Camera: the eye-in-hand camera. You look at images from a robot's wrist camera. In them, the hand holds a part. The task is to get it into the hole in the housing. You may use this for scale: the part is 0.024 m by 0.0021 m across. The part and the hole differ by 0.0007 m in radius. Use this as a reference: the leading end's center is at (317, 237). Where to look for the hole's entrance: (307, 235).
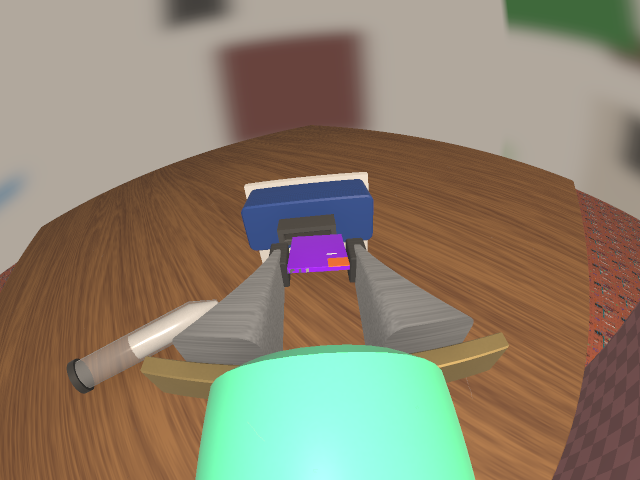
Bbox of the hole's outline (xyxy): [283, 230, 330, 240]
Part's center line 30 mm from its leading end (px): (318, 267)
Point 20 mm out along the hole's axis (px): (307, 257)
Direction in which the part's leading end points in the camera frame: [-0.03, -0.39, 0.92]
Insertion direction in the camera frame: [-0.05, -0.54, 0.84]
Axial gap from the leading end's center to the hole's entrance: 12.8 mm
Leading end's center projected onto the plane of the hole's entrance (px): (316, 224)
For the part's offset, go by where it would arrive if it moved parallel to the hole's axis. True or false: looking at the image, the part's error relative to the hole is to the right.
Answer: True
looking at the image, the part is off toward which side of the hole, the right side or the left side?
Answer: the right side
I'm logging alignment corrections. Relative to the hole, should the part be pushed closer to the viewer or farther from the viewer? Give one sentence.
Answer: It should be pushed farther from the viewer.
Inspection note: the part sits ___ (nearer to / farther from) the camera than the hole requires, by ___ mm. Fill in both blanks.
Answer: Nearer to, 6.7 mm
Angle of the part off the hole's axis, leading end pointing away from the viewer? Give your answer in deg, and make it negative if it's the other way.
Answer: 9.7
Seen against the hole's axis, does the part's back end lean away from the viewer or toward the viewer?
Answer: Toward
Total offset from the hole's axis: 8.4 mm
